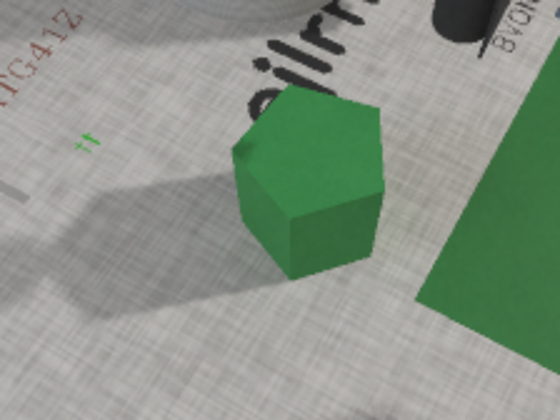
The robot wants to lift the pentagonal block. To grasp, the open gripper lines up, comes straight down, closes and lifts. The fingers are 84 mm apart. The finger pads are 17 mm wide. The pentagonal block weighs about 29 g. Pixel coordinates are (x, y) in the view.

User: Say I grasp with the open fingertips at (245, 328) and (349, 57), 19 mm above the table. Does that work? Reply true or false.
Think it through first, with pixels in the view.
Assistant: Way in: clear.
The fingers overlap it by 16 mm from their tips.
Width at the pads: 35 mm
Once gripped, the pads press on it head-on.
Weight: about 29 g
Center of mass: (313, 187), 3 mm horizontally from the middle of where it's gripped
The pads can hold that.
Answer: true
